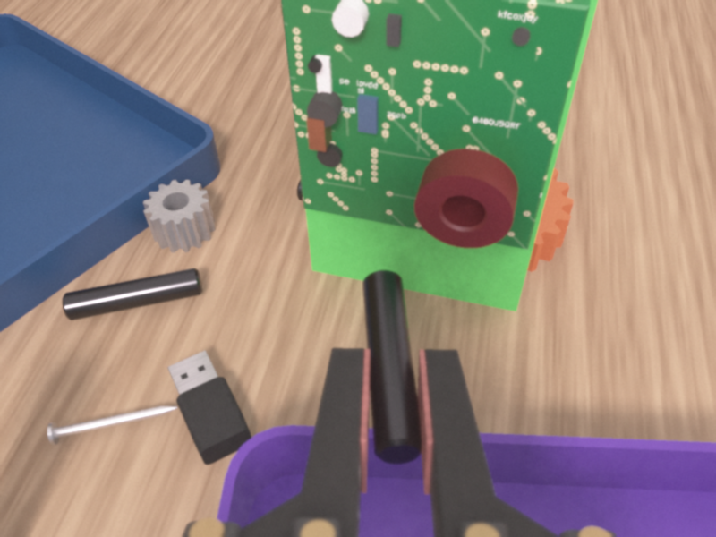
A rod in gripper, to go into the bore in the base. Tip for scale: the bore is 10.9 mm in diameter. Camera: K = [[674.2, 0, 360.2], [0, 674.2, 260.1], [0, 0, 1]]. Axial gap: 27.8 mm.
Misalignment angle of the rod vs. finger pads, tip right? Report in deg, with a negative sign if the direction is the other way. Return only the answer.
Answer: -5
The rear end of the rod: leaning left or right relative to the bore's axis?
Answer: Right
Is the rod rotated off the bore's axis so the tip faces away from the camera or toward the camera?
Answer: Away
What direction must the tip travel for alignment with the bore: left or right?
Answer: Right
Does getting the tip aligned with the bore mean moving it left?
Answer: No
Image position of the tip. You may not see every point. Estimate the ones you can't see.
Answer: (382, 280)
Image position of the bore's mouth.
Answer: (462, 213)
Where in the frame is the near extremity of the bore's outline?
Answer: (467, 198)
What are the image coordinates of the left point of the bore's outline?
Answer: (441, 208)
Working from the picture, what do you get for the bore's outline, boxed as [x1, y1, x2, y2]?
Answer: [441, 197, 484, 229]
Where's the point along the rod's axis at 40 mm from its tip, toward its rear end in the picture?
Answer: (398, 441)
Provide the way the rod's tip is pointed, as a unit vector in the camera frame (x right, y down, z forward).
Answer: [-0.05, -0.73, 0.68]
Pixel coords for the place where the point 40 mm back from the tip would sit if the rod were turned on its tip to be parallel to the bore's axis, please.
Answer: (331, 438)
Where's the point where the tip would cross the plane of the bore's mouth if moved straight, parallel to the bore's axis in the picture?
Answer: (408, 199)
